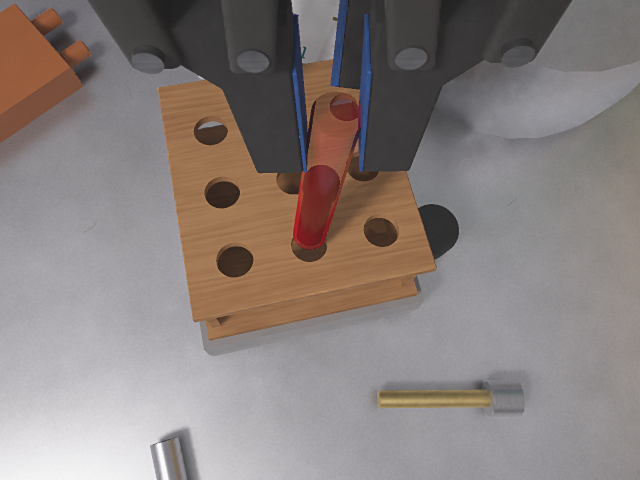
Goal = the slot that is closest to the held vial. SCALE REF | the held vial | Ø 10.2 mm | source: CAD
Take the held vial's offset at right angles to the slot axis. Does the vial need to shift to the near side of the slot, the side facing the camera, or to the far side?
near

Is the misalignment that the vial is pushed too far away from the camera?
Yes

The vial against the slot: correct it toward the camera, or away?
toward the camera

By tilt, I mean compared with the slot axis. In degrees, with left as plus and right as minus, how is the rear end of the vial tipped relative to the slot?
-4°

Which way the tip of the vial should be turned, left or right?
It should be turned to the right.
